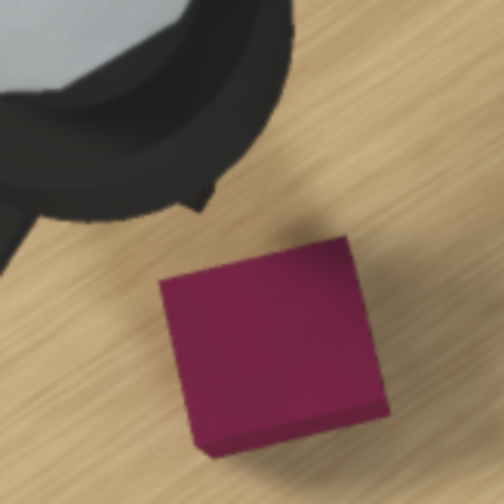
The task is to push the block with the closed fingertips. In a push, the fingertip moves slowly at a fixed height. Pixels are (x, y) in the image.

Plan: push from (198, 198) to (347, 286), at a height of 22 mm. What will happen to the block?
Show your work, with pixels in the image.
In the image, it goes mostly right.
The center of mass is at (278, 350).
The push's line passes above the center of mass.
Pushing right, above the center of mass, turns it clockwise.
Answer: It slides, and turns clockwise by about 25° (seen from above).
